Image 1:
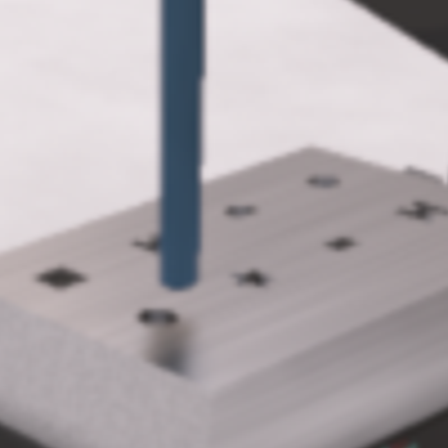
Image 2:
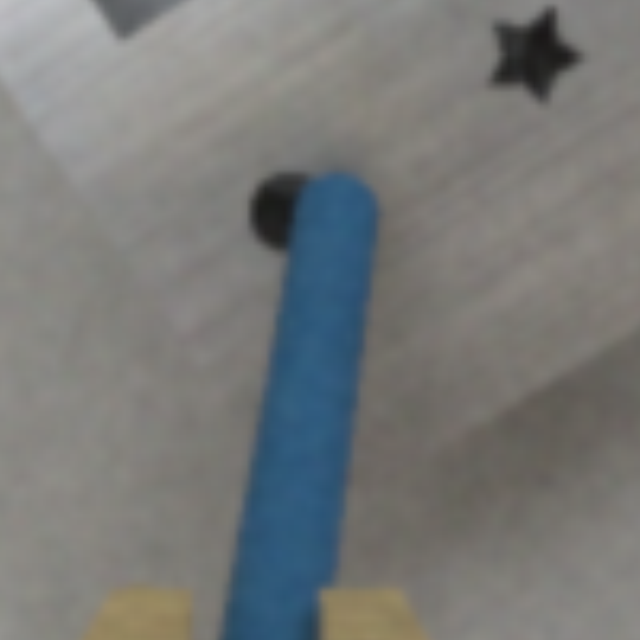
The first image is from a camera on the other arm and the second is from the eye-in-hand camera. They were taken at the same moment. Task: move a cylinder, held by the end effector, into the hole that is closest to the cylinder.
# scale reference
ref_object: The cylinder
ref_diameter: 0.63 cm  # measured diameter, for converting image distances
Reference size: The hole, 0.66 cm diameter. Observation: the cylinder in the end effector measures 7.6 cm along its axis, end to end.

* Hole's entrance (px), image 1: [157, 317]
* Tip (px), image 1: [178, 278]
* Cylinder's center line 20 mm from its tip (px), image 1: [180, 171]
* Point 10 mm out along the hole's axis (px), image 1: [159, 257]
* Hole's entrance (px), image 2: [290, 213]
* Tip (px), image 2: [337, 210]
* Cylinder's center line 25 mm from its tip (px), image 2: [312, 384]
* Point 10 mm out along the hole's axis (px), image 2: [291, 243]
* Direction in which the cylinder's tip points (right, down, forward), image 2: [0.10, -0.57, 0.82]
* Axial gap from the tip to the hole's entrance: 5.7 mm
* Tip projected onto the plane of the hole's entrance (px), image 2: [335, 194]
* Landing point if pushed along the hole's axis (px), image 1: [177, 311]
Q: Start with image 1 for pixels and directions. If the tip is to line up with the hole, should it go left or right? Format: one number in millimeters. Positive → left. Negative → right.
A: 3.0
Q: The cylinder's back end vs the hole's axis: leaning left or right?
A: Left
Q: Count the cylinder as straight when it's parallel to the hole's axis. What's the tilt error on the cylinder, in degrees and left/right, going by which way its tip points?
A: 2° right
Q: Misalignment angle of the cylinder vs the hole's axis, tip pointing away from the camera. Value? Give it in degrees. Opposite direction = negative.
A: 16
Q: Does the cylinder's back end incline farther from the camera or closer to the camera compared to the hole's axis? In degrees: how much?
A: 16 deg closer
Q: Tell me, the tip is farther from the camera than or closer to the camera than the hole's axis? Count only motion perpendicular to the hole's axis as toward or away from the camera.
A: Farther
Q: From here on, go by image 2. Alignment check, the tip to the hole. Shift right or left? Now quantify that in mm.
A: 3.5 mm left
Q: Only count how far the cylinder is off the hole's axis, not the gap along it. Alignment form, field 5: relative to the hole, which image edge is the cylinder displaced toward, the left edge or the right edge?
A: Right edge
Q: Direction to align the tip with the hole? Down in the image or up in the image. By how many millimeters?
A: 1.5 mm down
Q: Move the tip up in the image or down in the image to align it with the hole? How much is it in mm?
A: 1.5 mm down
